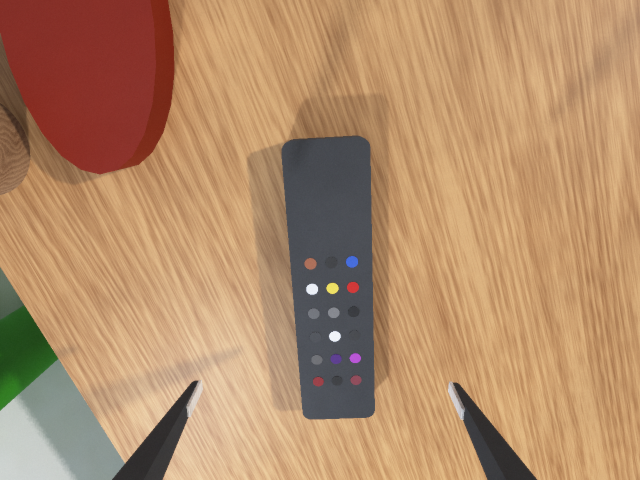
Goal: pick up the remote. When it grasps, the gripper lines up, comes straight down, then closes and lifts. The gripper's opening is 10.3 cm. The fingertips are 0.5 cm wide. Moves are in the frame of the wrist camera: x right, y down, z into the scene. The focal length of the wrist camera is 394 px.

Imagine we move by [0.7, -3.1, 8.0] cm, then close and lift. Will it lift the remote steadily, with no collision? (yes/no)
yes

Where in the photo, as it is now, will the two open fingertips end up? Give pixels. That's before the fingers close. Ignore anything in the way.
[252, 287] and [417, 287]
